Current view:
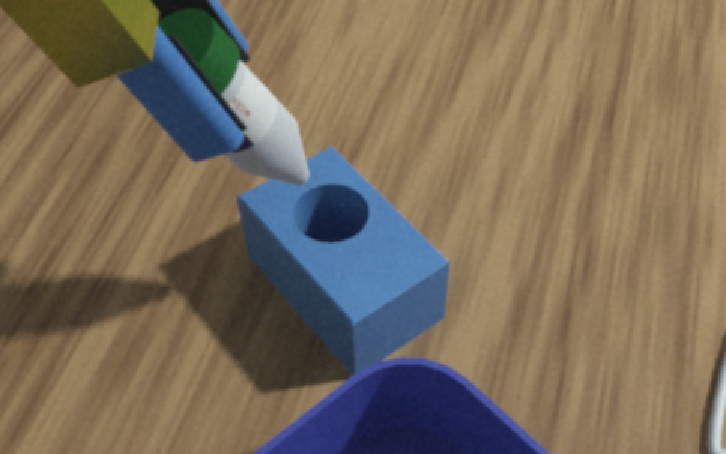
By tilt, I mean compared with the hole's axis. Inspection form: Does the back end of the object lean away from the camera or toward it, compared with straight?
The back end leans 3° toward the camera.
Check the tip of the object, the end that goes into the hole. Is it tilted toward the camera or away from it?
Away from it
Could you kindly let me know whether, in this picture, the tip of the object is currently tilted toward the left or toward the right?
The tip is tilted toward the right.
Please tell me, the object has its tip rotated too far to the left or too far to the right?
Too far to the right.
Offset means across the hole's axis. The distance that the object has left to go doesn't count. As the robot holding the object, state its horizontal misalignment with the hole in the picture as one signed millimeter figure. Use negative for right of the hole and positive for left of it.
+9 mm
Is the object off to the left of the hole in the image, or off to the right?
It's off to the left.
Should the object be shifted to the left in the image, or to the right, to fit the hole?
It should be shifted to the right.
